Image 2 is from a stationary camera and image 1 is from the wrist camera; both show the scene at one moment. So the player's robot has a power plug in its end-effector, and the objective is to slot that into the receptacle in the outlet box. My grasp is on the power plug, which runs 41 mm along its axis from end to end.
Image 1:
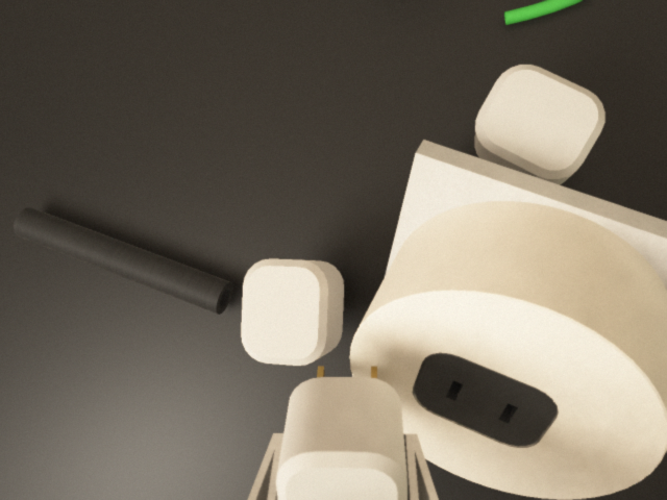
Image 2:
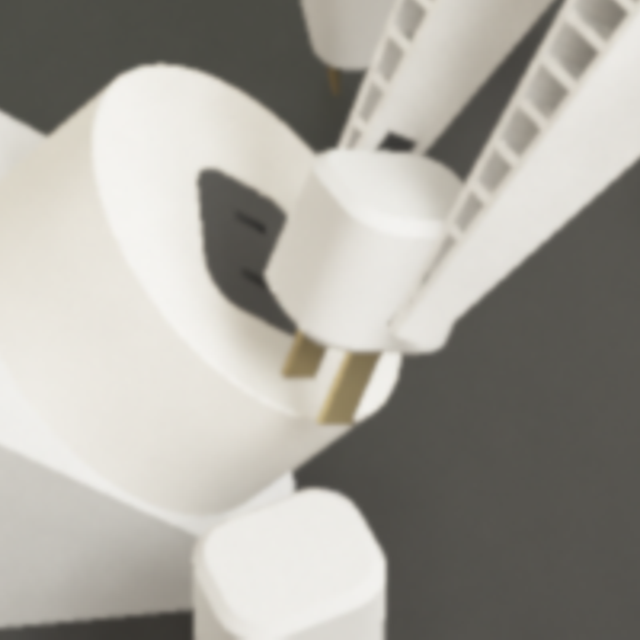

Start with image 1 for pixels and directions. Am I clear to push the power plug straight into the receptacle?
No. Tilt the power plug's tail end 17.4° to the left and 20.2° away from the viewer, pivoting on its tip. Twist it 12.6° clockwise, as seen from its tail end. Move the power plug 30.7 mm to the right and 7.4 mm toward the viewer. Then guide it straight in.
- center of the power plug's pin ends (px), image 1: (347, 375)
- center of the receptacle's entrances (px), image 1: (480, 402)
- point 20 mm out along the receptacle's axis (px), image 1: (457, 478)
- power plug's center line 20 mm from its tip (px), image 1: (345, 434)
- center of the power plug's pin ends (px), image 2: (314, 401)
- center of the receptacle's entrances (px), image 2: (253, 250)
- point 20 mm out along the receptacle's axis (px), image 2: (335, 186)
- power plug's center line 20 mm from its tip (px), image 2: (359, 298)
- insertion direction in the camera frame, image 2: [-0.70, 0.58, 0.41]
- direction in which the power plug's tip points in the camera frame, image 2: [-0.36, 0.88, 0.31]
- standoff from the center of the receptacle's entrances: 3.3 mm
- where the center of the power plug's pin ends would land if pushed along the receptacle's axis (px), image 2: (300, 411)
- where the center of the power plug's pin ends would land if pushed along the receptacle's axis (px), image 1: (352, 365)
